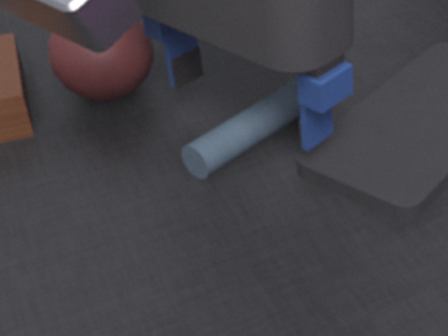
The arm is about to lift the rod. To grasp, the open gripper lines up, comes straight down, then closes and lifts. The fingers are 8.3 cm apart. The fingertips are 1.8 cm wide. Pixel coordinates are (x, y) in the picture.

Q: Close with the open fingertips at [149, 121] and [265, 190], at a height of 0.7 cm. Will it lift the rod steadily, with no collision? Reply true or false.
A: true
